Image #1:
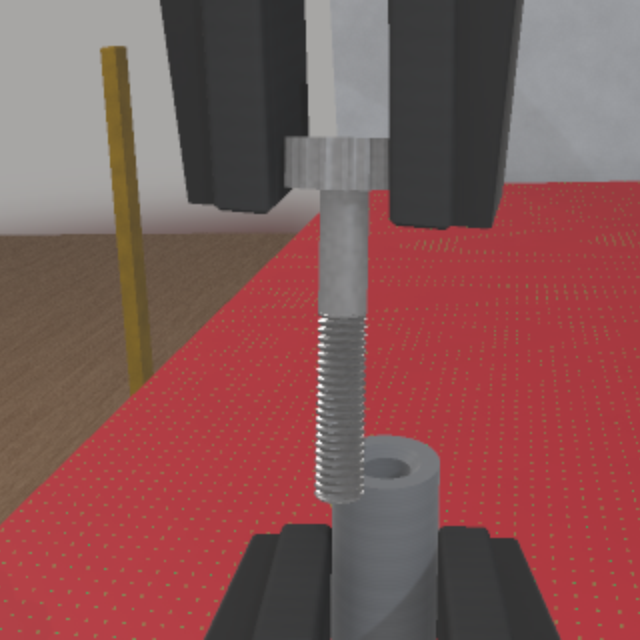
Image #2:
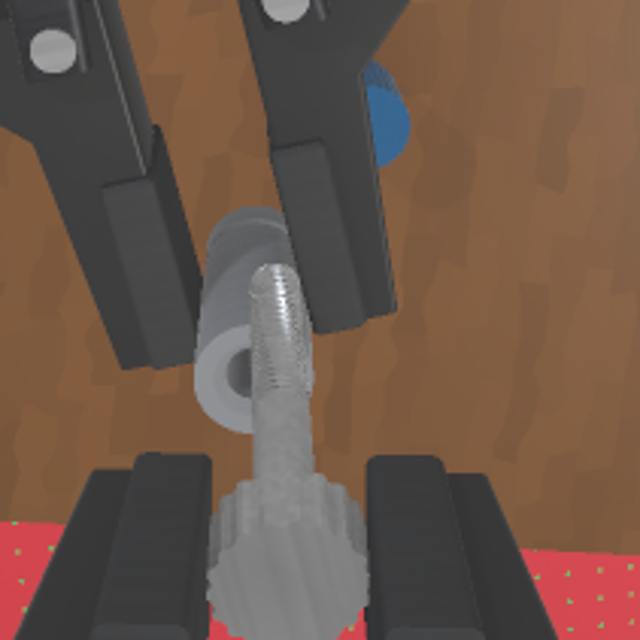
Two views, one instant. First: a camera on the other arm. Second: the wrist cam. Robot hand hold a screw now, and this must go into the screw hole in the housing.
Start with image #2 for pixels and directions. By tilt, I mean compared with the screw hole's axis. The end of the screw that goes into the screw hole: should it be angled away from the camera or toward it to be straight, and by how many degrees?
Away from the camera, 8°
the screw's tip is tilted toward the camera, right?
yes
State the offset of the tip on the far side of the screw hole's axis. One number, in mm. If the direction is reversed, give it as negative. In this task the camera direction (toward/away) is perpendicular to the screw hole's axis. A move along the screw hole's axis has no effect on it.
-11.4
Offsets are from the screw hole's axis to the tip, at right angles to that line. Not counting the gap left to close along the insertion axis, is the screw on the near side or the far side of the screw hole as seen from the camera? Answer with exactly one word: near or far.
near
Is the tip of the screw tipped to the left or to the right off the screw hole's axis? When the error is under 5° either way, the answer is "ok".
ok
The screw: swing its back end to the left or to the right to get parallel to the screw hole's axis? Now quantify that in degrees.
Left, 2°
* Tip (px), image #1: (339, 494)
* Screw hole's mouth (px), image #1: (386, 460)
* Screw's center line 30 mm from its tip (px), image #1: (344, 190)
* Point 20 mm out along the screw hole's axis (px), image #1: (388, 285)
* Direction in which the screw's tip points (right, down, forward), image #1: [-0.02, 1.00, -0.02]
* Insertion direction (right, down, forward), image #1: [-0.01, 0.99, 0.12]
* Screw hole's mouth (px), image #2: (253, 379)
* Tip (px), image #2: (275, 283)
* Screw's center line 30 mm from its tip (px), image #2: (286, 530)
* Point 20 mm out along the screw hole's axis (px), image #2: (250, 513)
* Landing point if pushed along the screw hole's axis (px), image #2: (275, 274)
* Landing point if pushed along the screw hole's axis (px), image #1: (338, 513)
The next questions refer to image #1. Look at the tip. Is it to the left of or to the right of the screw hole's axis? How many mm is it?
Left, 4.9 mm
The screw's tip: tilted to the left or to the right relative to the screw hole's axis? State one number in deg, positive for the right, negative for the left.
0
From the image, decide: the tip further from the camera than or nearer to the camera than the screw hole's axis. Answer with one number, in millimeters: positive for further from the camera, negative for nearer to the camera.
-10.5
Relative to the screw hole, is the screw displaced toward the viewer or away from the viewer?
Toward the viewer
